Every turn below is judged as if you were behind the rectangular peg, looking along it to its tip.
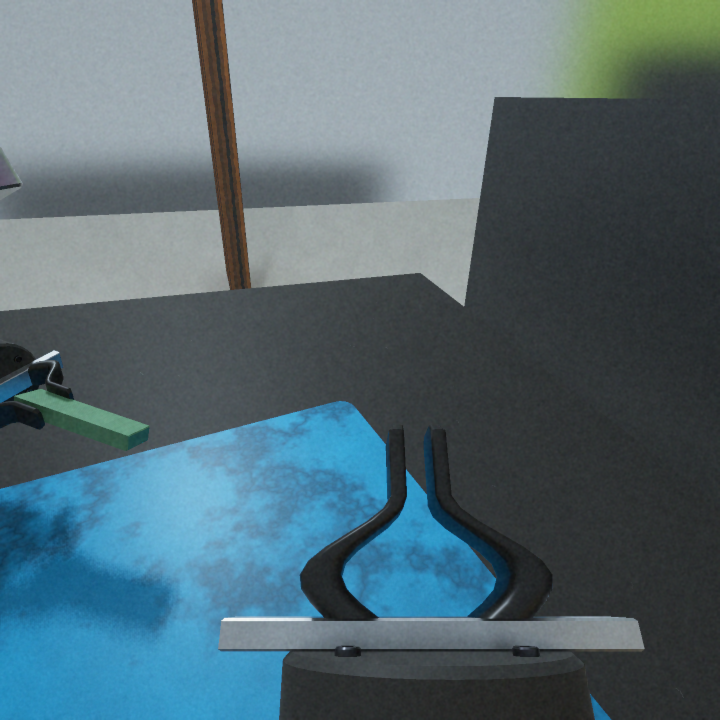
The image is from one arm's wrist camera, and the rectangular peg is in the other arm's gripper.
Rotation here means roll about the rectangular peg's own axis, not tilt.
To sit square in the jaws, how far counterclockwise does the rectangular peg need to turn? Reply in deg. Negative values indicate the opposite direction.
-19
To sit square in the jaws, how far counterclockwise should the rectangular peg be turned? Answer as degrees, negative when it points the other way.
-19
